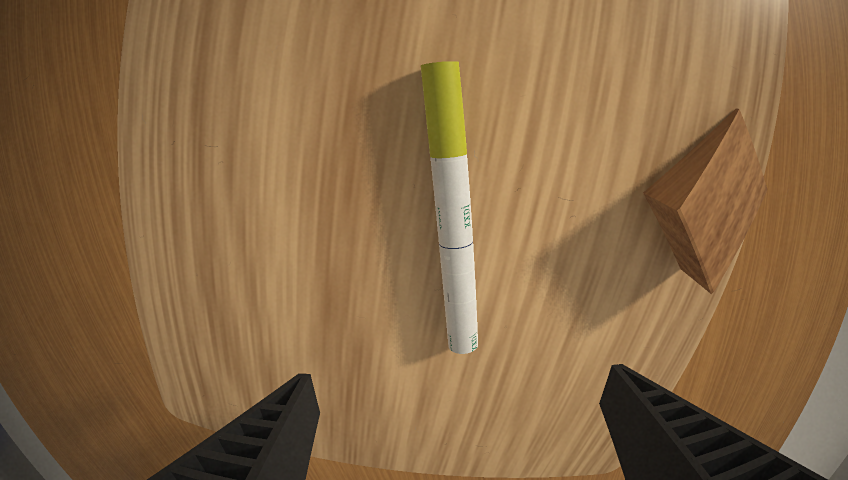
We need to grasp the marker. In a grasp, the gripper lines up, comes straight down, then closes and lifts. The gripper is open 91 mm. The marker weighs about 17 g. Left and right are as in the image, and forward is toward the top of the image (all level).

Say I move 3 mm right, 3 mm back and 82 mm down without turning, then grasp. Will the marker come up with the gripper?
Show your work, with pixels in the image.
Open fingertips: [363, 283] and [546, 280]
Their height above the table: 9 mm
Way in: clear.
The fingers overlap it by 7 mm from their tips.
Width at the pads: 16 mm
Once gripped, the pads press on it about 5° from head-on.
Weight: about 17 g
Center of mass: [454, 219], 32 mm horizontally from the middle of where it's gripped
The pads can hold that.
Answer: Yes.

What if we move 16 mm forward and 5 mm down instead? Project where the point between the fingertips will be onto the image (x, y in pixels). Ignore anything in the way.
[466, 345]

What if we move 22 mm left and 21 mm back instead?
[395, 439]
